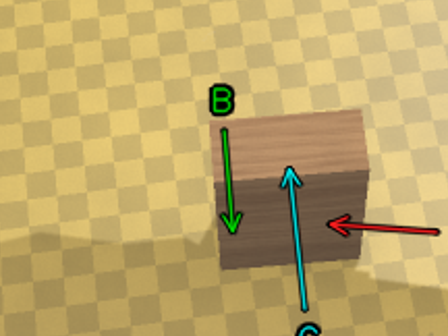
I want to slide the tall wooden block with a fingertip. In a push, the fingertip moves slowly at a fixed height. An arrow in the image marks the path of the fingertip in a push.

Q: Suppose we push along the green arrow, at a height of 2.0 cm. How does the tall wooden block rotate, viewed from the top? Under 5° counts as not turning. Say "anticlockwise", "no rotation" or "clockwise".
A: anticlockwise
